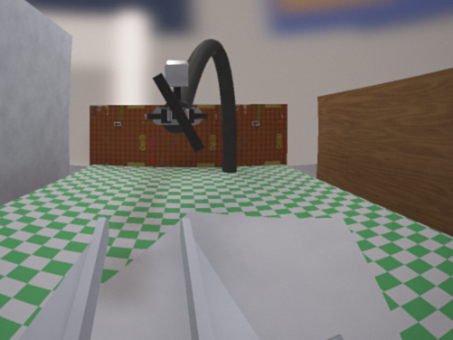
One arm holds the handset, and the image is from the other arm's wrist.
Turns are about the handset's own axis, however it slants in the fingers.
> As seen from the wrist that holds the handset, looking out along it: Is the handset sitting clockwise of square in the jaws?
yes
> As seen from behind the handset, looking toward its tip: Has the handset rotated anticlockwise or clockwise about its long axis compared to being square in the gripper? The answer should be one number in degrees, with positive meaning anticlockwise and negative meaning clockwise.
-30
